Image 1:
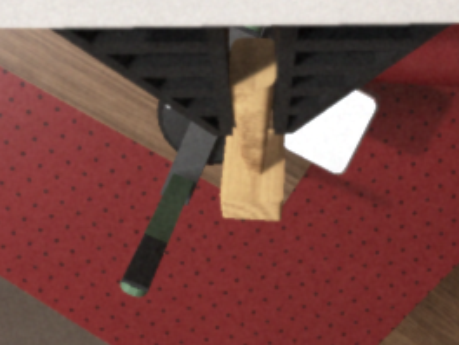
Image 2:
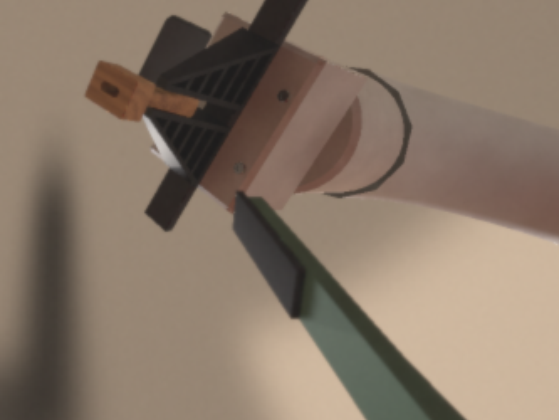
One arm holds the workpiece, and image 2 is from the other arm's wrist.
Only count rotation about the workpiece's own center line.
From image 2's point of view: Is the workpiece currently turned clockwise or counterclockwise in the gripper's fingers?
counterclockwise

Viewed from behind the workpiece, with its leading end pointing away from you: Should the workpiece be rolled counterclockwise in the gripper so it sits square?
yes

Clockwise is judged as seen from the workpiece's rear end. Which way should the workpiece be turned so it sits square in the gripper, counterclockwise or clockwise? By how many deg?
counterclockwise, 4.6°
